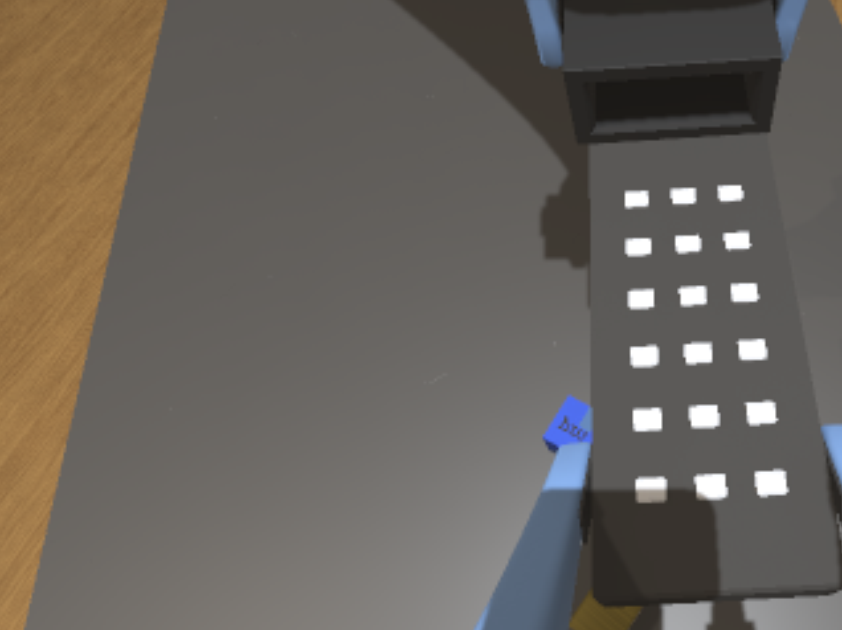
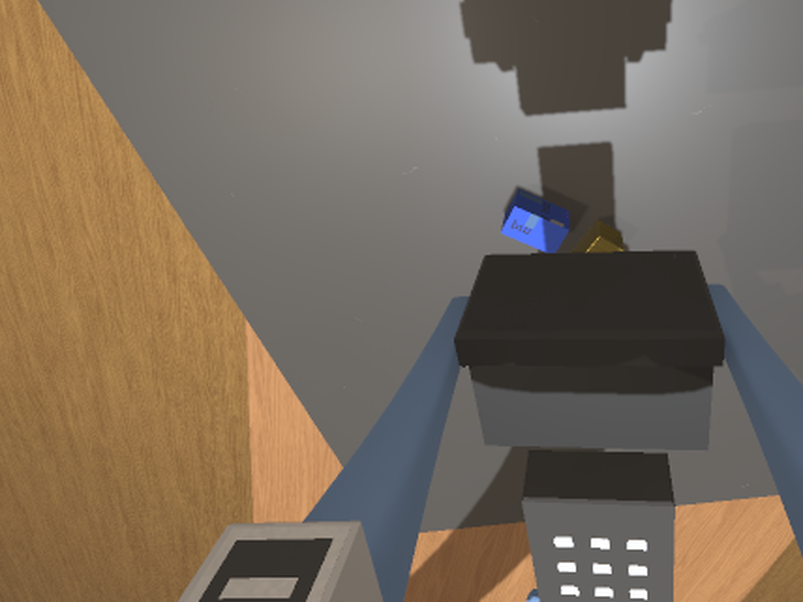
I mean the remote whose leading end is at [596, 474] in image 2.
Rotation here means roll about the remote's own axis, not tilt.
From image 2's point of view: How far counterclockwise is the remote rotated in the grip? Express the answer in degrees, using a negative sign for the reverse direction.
3
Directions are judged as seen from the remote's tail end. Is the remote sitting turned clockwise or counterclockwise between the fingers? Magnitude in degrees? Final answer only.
clockwise, 3°
